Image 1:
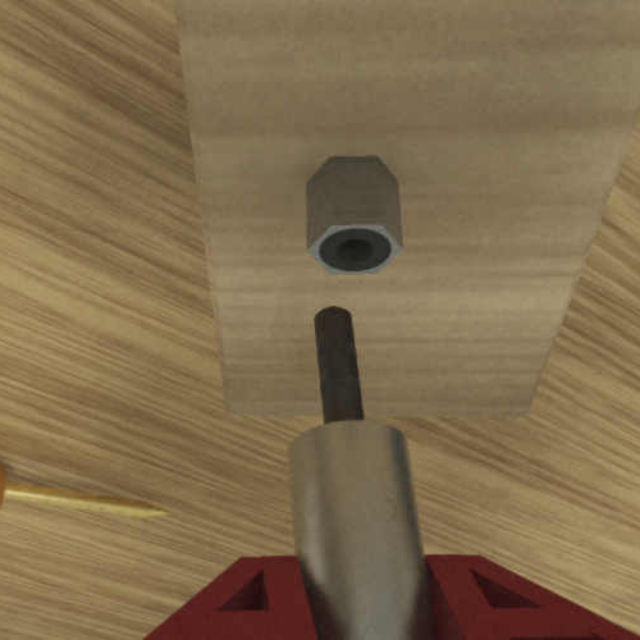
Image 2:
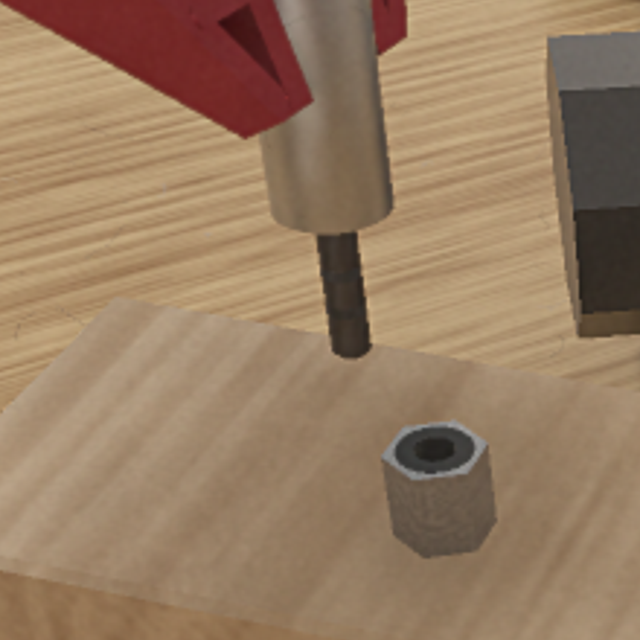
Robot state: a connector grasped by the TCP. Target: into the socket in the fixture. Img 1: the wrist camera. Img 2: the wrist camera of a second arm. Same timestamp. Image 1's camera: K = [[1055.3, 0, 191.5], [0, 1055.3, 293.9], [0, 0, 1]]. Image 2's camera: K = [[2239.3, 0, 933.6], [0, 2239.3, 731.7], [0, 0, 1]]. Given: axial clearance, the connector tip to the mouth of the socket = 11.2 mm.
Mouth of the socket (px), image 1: [354, 250]
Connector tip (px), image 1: [332, 313]
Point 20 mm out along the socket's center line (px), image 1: [362, 424]
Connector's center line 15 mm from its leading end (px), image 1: [348, 459]
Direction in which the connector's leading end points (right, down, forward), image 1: [-0.01, -0.81, 0.58]
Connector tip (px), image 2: [352, 352]
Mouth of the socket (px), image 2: [434, 449]
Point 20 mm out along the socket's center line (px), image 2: [409, 260]
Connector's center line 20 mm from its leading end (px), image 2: [323, 139]
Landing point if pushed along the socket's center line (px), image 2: [368, 456]
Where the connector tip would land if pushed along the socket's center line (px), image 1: [329, 218]

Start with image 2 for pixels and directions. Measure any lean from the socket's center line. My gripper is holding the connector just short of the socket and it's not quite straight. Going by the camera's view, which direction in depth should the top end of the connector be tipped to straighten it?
Toward the camera

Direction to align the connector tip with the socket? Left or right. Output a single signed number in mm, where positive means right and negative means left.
+6.0

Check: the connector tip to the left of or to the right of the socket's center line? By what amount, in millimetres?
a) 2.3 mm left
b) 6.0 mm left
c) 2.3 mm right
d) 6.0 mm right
b
